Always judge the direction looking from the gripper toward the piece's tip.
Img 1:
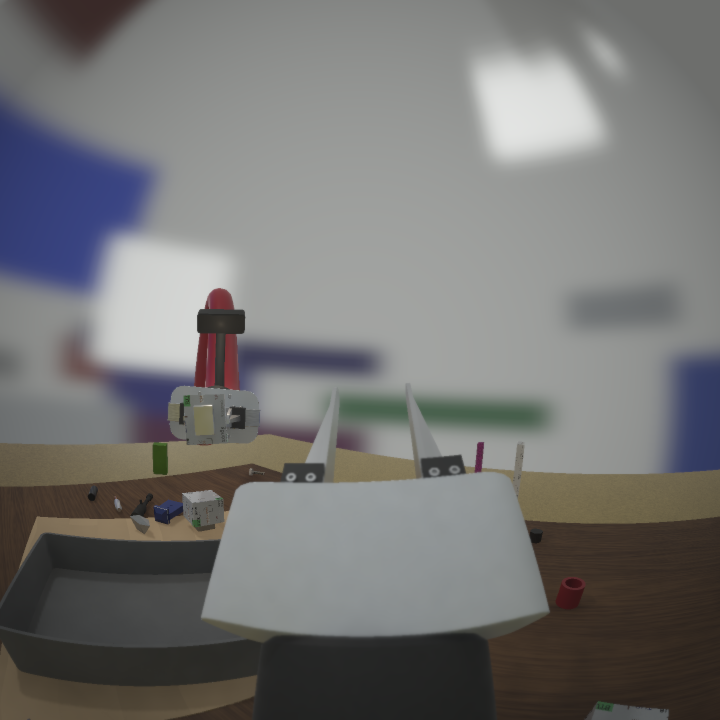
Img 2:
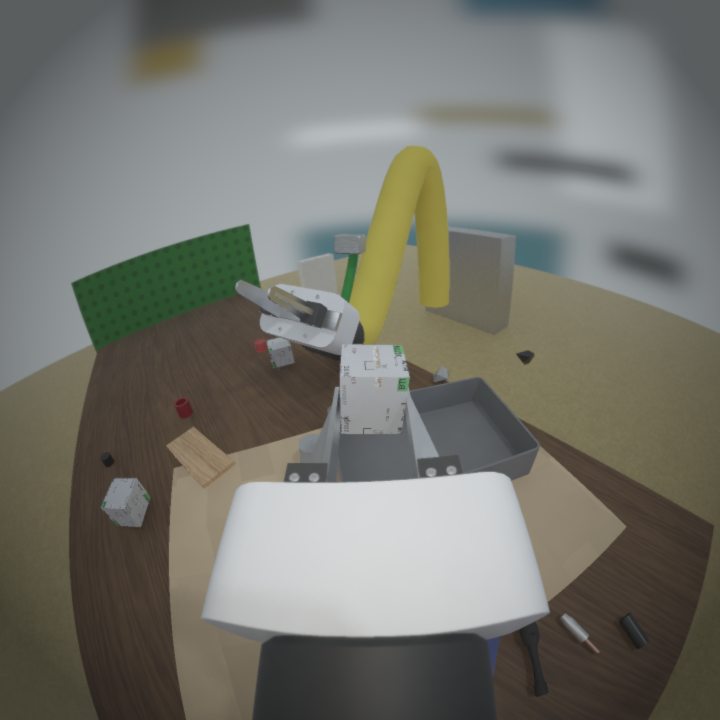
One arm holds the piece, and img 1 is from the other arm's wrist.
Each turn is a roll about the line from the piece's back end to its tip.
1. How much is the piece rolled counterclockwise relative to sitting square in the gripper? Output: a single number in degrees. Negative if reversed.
-6
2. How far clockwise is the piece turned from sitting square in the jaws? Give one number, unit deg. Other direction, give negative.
6
